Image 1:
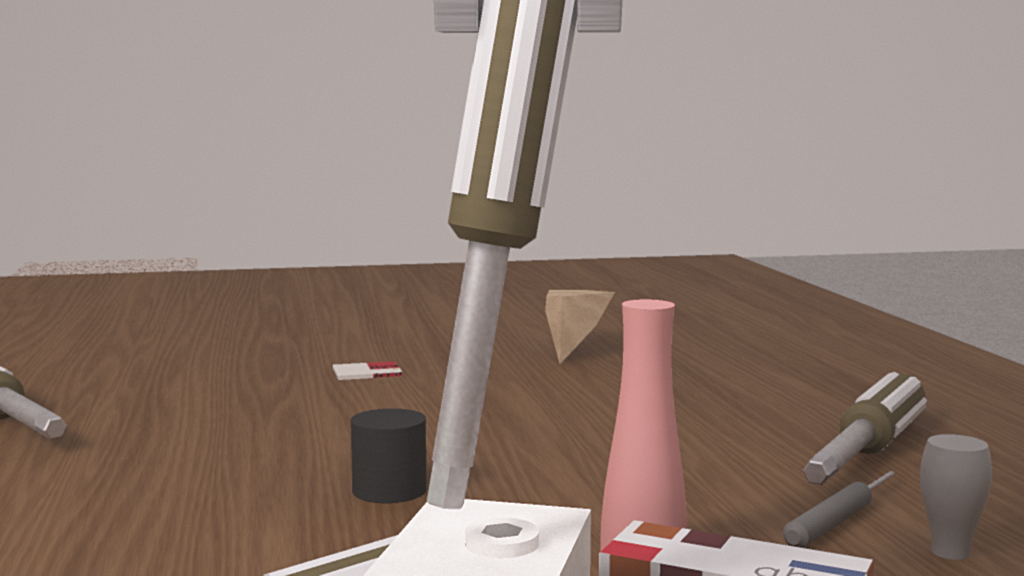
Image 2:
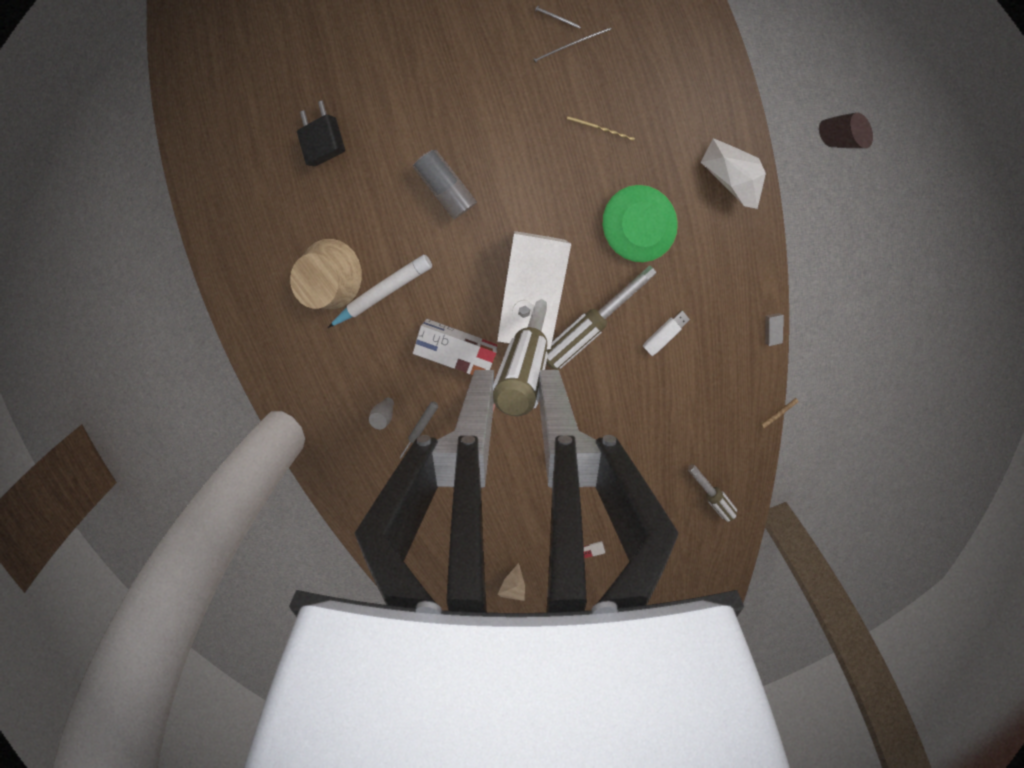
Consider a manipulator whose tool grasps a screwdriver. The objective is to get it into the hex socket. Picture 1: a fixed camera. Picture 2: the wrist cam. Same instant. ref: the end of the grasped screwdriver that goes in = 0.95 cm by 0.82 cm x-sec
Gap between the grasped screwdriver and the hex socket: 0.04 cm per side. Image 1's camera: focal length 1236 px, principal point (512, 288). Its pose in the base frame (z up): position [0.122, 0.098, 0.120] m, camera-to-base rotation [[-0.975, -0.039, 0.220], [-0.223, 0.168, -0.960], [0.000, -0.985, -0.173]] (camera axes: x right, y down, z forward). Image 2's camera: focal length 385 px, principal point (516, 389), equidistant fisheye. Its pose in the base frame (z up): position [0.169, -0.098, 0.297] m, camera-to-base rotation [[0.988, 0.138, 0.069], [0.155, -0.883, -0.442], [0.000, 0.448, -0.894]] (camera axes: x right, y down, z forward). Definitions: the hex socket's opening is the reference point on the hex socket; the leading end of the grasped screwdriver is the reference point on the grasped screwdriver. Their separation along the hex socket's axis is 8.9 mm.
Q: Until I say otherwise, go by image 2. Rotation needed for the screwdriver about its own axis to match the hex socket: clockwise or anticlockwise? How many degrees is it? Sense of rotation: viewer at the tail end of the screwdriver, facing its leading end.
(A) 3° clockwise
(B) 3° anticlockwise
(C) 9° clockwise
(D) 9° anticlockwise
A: C
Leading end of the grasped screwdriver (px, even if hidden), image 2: (541, 304)
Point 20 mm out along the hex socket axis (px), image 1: (502, 449)
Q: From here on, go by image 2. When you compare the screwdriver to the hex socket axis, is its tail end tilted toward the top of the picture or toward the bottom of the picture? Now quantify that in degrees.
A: Down, 7°
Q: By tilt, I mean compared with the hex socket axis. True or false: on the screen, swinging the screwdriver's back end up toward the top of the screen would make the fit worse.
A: False
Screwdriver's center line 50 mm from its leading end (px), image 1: (481, 290)
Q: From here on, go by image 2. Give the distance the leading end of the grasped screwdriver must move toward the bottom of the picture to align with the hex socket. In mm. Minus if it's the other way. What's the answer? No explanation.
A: 8.1
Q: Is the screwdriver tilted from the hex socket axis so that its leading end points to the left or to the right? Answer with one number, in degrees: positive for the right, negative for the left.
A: 9
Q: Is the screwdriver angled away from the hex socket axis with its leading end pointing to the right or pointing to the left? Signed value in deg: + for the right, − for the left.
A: 9
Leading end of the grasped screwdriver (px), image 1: (445, 504)
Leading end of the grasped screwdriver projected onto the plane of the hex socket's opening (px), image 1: (445, 541)
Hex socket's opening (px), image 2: (524, 311)
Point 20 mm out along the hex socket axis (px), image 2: (524, 319)
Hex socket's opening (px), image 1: (502, 530)
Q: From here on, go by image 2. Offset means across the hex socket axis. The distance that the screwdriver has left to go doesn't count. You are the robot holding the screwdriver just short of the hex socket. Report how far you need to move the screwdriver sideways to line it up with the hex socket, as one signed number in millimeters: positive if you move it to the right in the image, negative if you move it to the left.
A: -12.5 mm
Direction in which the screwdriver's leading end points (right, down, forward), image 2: [0.16, -0.55, 0.82]
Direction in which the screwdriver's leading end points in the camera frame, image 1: [-0.17, 0.98, 0.06]
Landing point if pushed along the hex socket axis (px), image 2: (540, 301)
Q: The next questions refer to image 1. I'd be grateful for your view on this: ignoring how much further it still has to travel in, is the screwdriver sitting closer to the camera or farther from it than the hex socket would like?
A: closer
